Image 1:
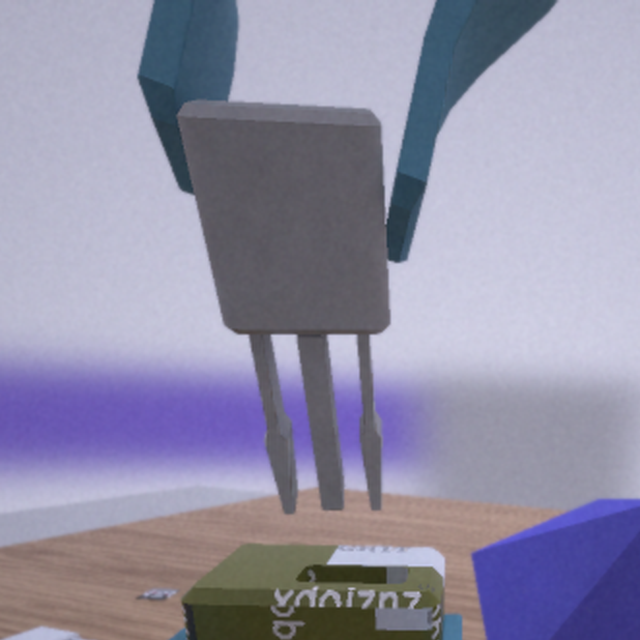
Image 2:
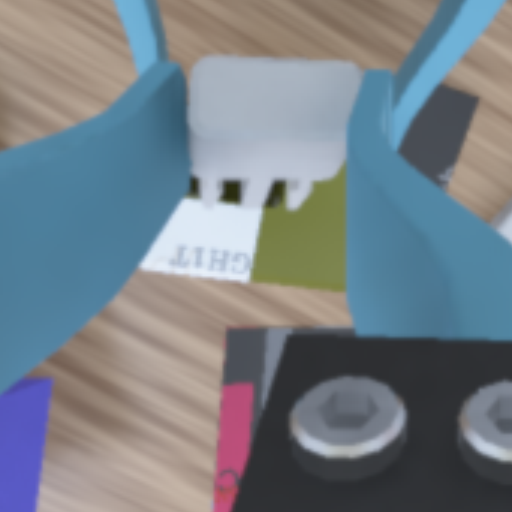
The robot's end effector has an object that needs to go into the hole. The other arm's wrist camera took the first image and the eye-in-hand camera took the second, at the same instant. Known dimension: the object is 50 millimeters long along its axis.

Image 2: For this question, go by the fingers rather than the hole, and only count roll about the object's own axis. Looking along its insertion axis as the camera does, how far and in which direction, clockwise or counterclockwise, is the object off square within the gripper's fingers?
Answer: It's 5° counterclockwise off square in the fingers.
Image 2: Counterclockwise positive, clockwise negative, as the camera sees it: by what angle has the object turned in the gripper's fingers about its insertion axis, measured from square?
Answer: 5°
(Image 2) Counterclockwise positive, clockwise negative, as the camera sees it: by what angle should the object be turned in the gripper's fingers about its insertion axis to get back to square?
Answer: -5°
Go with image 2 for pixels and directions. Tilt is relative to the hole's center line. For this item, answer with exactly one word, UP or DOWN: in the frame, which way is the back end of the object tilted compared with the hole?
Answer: UP
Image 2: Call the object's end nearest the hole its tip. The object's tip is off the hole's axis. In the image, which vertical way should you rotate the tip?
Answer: Up
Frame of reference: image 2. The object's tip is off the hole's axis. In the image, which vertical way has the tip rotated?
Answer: Down
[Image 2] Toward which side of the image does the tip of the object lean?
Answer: Left
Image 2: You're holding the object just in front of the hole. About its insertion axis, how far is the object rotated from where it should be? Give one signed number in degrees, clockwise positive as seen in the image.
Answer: -8°
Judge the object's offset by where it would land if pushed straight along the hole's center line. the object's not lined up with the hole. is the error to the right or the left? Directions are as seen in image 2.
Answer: to the right
